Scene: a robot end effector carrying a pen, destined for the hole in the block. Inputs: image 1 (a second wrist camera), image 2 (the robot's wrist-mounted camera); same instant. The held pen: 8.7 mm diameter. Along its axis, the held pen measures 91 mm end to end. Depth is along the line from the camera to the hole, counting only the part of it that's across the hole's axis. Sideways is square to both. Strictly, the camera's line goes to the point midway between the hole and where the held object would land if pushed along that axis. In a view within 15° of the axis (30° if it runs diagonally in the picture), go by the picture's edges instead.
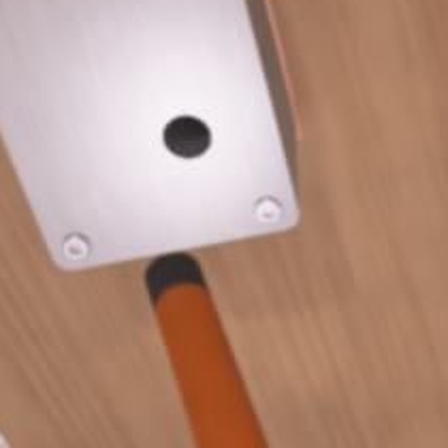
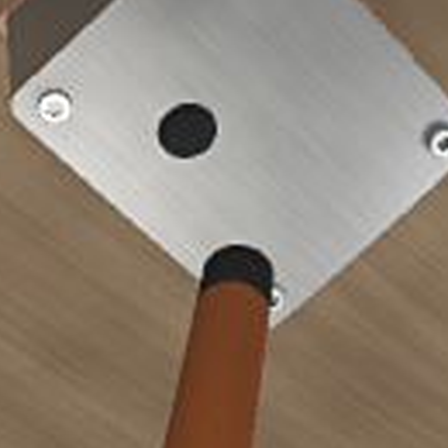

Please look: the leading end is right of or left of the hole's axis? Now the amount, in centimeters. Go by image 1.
0.0 cm
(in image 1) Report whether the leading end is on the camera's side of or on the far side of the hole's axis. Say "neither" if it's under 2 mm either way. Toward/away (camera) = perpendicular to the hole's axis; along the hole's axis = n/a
neither
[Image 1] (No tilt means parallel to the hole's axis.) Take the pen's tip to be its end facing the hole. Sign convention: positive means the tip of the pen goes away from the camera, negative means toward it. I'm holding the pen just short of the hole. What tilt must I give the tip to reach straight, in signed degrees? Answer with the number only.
2
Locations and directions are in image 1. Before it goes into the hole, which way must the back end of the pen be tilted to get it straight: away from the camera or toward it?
The back end must be tilted 2° toward the camera.
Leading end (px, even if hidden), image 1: (171, 270)
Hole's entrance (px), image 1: (187, 137)
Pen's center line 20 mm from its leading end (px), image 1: (200, 356)
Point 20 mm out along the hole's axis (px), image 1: (179, 191)
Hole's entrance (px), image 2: (187, 131)
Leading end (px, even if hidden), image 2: (239, 269)
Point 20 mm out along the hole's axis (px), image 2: (210, 187)
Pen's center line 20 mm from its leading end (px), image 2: (221, 370)
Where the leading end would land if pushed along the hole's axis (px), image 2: (183, 129)
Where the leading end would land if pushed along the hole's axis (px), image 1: (189, 139)
